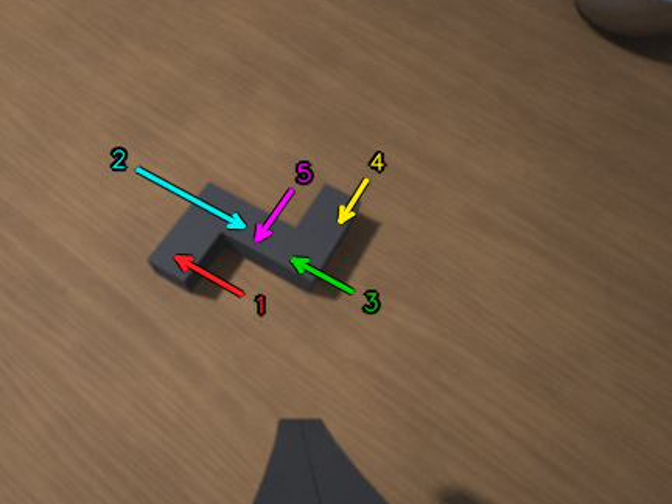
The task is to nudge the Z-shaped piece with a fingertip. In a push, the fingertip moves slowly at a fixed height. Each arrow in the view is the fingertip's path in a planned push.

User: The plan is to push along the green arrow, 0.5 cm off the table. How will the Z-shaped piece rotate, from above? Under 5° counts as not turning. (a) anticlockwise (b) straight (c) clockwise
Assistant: b

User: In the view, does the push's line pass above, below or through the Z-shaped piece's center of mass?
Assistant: Through it

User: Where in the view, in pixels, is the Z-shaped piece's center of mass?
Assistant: [258, 237]
